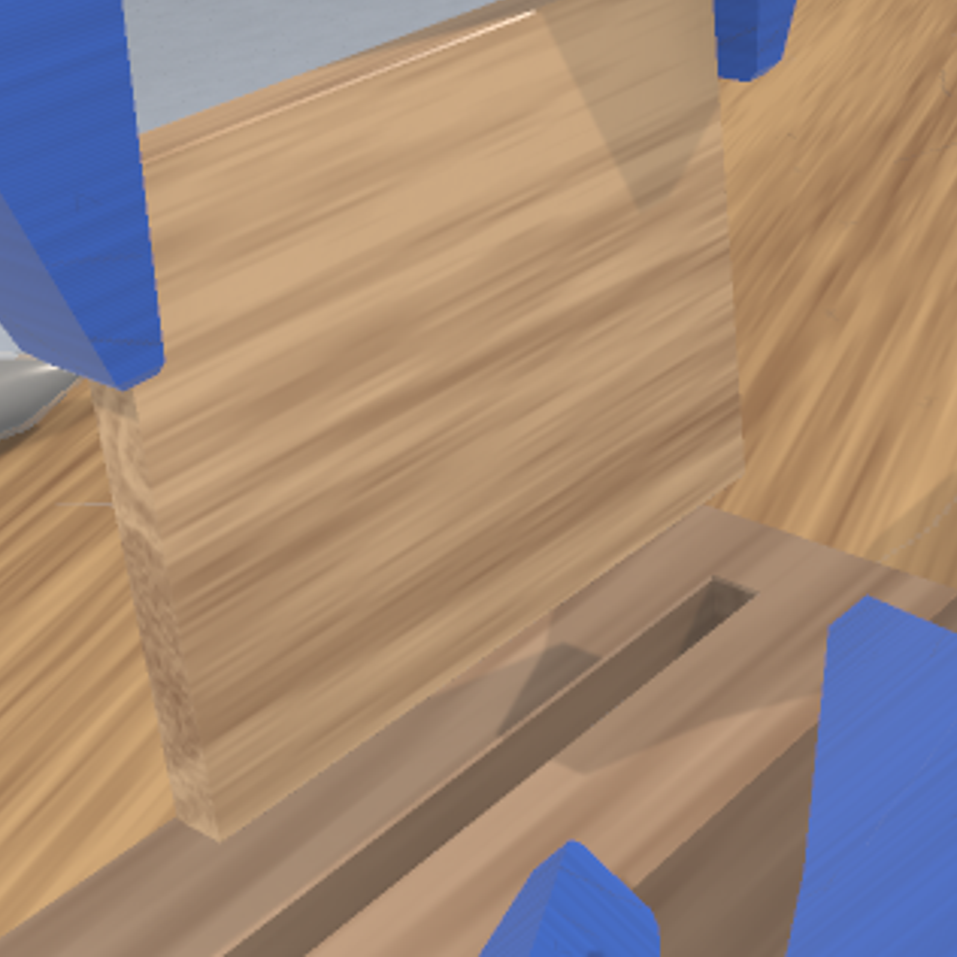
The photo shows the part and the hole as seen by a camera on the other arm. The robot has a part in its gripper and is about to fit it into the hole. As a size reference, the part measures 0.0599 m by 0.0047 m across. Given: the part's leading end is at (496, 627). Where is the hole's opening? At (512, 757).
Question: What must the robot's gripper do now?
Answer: It's lined up and straight, so guide it straight in.
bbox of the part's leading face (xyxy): [177, 462, 745, 845]
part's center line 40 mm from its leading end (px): (438, 158)
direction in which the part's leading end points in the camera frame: [0.06, 0.92, 0.38]
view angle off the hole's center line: 54°
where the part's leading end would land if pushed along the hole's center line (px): (514, 758)
